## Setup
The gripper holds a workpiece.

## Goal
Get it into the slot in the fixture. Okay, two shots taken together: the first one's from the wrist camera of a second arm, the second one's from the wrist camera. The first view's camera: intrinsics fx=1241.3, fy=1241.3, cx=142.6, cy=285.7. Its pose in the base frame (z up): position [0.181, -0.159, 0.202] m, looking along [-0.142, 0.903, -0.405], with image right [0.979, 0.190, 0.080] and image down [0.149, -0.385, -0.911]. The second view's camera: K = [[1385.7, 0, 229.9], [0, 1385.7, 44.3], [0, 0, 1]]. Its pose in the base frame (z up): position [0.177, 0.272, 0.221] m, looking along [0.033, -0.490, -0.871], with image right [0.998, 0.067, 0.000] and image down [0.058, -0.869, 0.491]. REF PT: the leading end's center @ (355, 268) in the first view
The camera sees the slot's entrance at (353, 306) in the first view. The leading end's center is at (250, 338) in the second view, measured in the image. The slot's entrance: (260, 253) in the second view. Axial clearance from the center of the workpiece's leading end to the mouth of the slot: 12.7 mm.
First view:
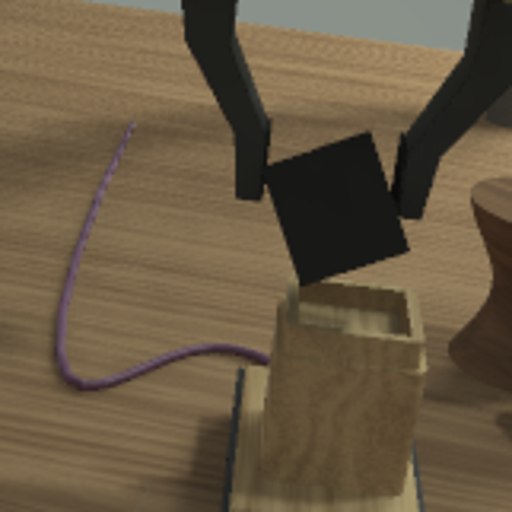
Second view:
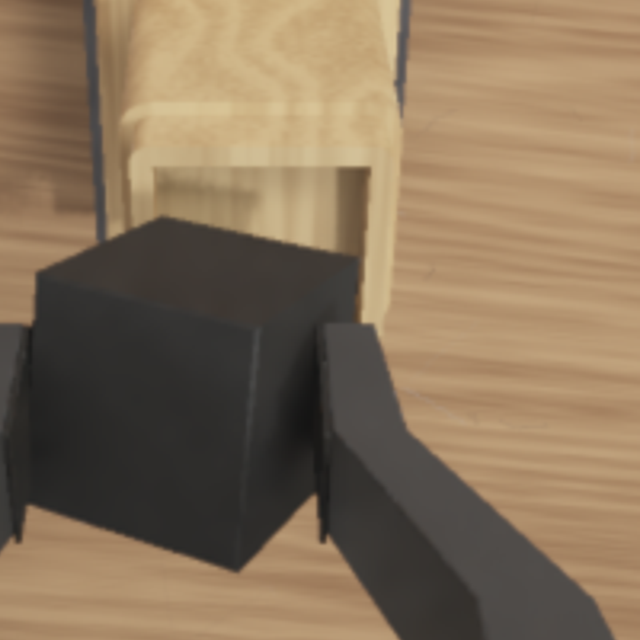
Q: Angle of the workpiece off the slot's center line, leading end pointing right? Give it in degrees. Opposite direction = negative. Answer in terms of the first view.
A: +27

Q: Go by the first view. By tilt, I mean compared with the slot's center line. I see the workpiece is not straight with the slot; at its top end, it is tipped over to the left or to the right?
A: It is tipped to the left.

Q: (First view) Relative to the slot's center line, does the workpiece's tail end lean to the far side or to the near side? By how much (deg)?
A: Far side, 21 degrees

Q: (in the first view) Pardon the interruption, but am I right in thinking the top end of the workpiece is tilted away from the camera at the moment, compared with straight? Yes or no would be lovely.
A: Yes

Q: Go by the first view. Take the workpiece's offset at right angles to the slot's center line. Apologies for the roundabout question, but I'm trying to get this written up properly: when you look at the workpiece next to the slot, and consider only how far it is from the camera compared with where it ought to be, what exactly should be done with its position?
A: Move it farther from the camera

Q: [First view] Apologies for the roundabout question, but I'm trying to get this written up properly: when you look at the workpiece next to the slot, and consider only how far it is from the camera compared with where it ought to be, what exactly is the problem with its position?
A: It's too close to the camera
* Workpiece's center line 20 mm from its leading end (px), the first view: (331, 196)
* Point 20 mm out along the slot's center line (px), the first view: (364, 237)
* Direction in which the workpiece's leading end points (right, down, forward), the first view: [0.31, 0.95, -0.02]
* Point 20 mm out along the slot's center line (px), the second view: (263, 350)
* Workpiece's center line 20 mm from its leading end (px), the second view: (181, 386)
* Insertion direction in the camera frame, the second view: [0.00, -0.49, 0.87]
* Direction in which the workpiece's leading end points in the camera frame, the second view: [0.43, -0.10, 0.90]
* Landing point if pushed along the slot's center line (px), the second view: (248, 277)
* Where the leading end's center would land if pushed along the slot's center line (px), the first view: (347, 312)

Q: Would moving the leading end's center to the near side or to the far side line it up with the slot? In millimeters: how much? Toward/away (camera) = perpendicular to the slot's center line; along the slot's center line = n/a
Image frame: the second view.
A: Near side, 4.3 mm

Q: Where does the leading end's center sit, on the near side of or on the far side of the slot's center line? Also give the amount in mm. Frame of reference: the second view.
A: Far side, 4.3 mm
